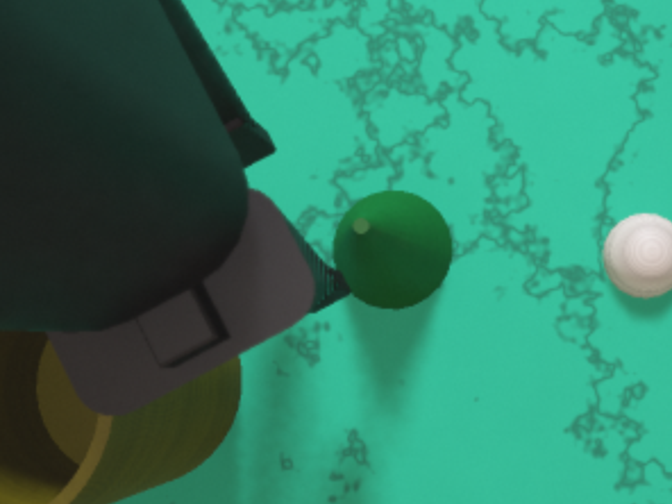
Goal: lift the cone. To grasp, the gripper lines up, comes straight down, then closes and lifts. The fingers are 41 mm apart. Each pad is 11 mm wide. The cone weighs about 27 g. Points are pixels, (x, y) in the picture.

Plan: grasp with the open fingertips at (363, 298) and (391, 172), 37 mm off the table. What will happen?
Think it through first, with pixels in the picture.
Way in: clear.
The fingers overlap it by 18 mm from their tips.
Width at the pads: 16 mm
Once gripped, the pads press on it about 20° from head-on.
Weight: about 27 g
Center of mass: (385, 243), 1 mm horizontally from the middle of where it's gripped
The pads can hold that.
Answer: It's held firmly, and lifts cleanly.
